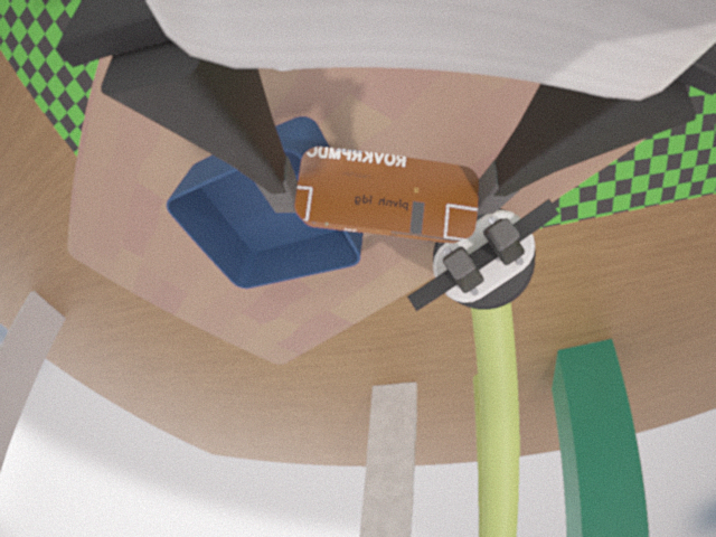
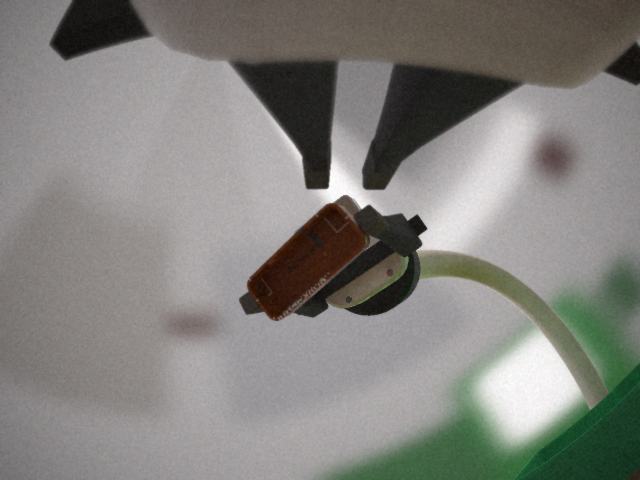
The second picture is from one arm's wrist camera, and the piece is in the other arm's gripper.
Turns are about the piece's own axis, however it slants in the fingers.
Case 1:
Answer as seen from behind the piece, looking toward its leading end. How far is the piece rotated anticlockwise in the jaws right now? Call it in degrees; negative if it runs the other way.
-7
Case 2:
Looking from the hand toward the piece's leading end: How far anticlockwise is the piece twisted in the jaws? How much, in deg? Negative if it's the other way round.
-7
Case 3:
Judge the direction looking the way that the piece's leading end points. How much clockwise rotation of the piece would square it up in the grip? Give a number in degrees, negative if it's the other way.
-7
